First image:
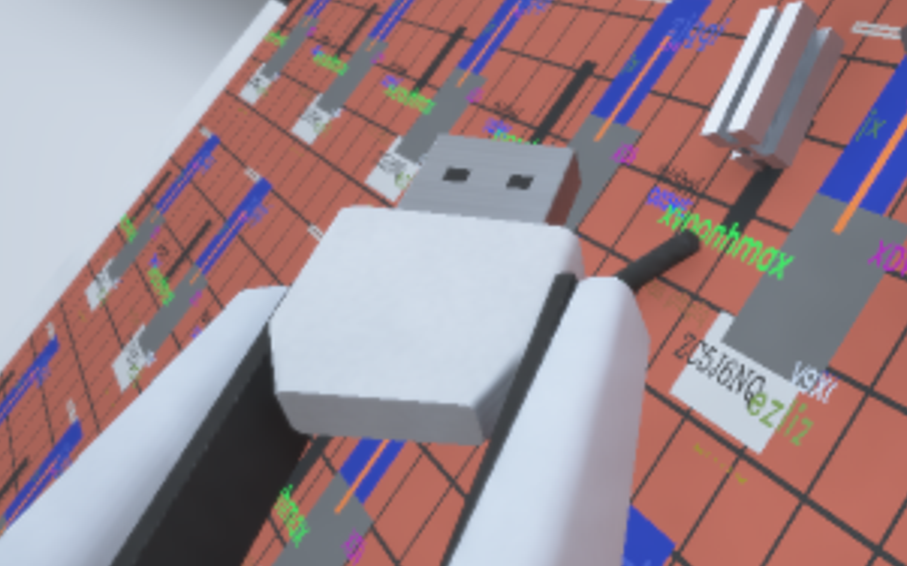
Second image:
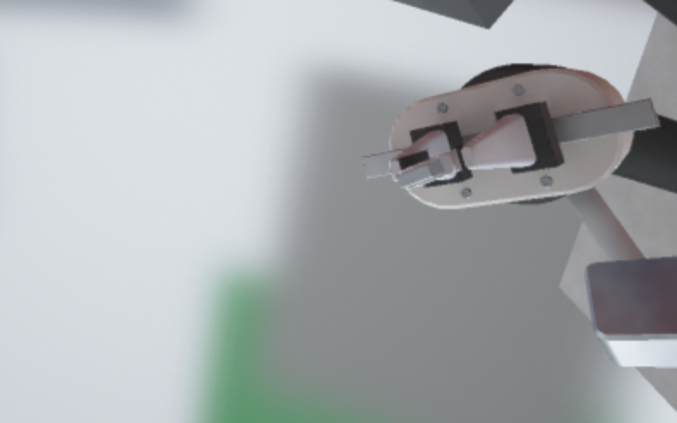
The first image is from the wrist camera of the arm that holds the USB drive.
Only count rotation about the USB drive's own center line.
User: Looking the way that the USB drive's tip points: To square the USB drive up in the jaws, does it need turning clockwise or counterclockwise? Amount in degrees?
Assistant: 10.6° counterclockwise
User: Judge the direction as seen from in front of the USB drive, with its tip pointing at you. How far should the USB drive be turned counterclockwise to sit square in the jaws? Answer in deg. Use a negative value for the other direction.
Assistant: -10.6
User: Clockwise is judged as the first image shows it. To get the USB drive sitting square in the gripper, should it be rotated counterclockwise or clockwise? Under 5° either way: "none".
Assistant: Counterclockwise
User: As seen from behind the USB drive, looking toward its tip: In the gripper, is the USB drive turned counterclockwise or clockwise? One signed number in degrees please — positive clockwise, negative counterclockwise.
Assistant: 10.6
